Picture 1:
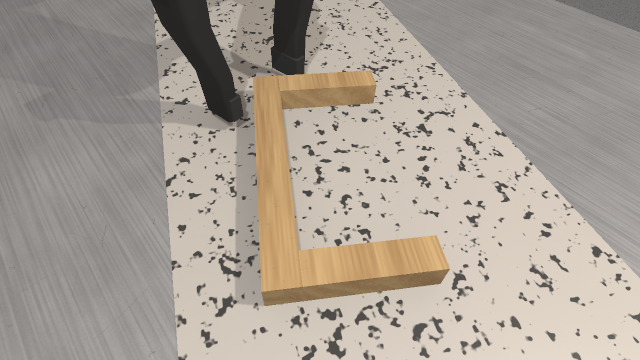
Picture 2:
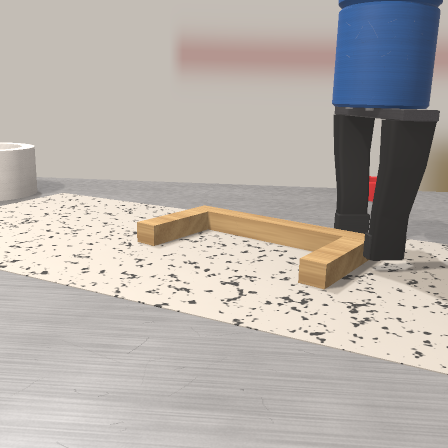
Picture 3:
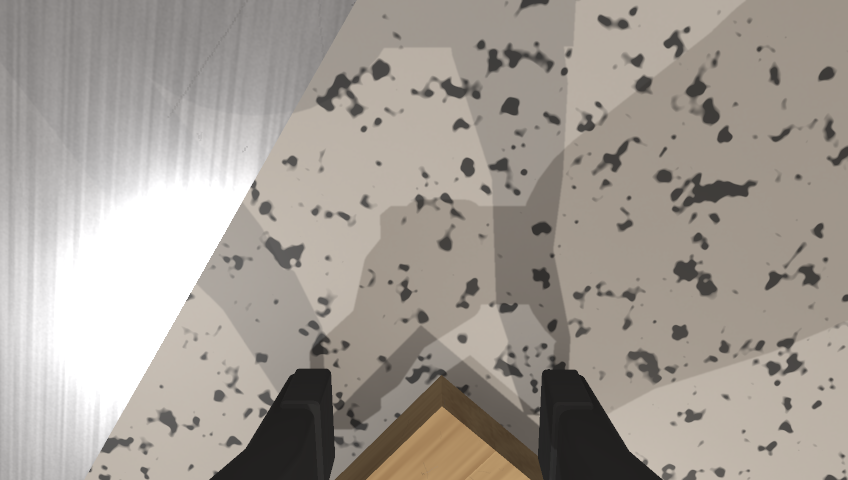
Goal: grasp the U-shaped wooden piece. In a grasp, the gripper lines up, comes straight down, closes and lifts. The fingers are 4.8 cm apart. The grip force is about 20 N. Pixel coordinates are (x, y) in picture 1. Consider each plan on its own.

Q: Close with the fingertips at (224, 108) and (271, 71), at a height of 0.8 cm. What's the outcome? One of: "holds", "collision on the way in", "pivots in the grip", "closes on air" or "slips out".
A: slips out

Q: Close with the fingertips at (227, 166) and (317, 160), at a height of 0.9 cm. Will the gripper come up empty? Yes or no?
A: No

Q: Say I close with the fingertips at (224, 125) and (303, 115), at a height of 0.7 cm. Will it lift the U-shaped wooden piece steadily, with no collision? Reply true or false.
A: true
